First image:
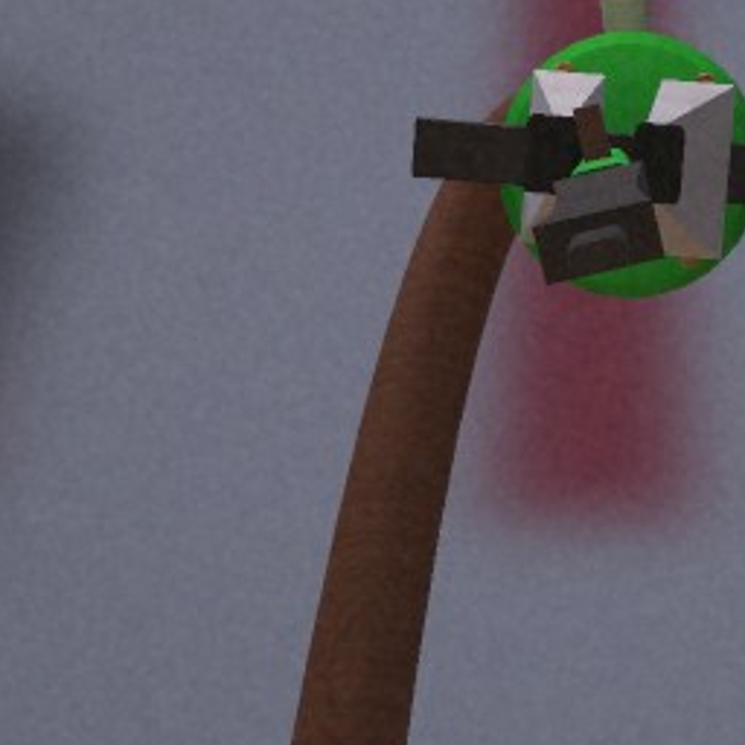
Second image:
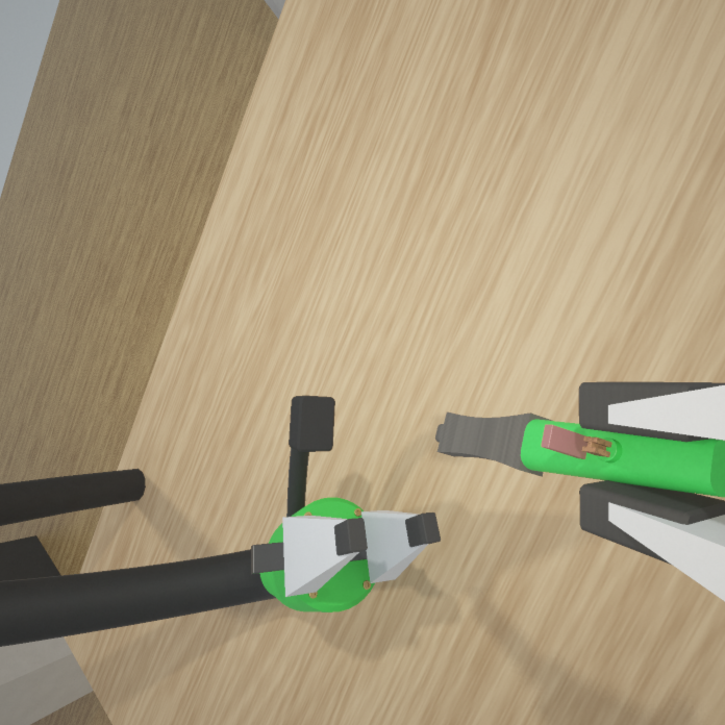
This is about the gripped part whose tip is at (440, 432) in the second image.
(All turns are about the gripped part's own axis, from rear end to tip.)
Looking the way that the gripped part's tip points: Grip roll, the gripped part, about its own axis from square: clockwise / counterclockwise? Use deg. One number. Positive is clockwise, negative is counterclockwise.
18

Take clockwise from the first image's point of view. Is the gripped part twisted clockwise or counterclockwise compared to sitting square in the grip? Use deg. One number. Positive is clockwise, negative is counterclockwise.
-18

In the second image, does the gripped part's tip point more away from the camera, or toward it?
Away
